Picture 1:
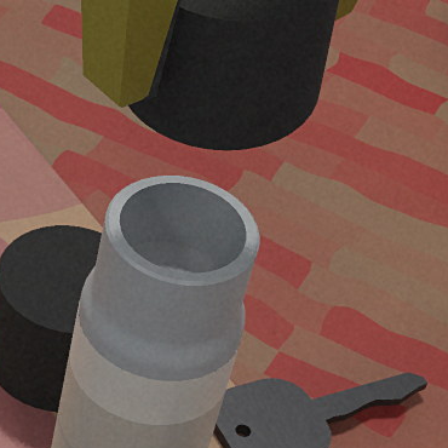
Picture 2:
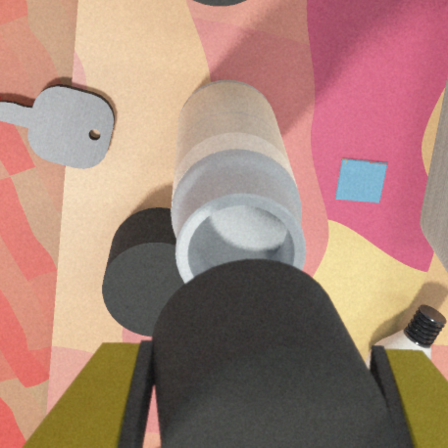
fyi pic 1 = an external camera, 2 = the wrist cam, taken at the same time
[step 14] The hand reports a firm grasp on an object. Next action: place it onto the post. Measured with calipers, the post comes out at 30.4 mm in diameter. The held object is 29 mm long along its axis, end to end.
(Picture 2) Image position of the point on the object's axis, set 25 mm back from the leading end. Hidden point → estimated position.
x=272, y=427
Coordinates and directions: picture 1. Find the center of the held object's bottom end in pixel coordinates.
x=218, y=78
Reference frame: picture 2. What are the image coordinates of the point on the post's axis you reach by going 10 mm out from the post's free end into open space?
x=243, y=275
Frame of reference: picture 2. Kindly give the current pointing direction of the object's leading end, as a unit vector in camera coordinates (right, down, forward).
[-0.17, -0.40, 0.90]
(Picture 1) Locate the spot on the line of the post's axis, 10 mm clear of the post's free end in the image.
x=192, y=188
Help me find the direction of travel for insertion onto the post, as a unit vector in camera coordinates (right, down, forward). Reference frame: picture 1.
[-0.11, 0.63, 0.77]
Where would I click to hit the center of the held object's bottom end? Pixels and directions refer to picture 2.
x=246, y=342
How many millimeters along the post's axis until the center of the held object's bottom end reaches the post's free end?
35.7 mm
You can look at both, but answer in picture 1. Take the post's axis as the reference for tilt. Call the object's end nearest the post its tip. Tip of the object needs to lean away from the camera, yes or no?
No
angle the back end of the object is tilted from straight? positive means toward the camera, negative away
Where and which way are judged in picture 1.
+5.1°
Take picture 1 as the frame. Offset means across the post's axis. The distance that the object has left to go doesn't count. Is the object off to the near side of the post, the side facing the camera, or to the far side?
far
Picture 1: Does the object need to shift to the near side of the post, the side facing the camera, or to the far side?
near
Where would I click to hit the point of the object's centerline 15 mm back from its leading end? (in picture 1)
x=227, y=13
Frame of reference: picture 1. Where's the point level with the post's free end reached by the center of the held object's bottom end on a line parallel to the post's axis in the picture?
x=183, y=222
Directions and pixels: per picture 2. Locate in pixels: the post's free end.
x=241, y=254
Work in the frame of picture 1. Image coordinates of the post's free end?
x=183, y=226
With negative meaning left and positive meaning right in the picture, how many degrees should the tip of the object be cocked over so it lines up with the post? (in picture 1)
-4.1°
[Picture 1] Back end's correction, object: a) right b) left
a
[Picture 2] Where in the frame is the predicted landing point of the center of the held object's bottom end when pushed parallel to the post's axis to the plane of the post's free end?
x=237, y=258
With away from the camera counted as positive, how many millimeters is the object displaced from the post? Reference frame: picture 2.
0.8 mm
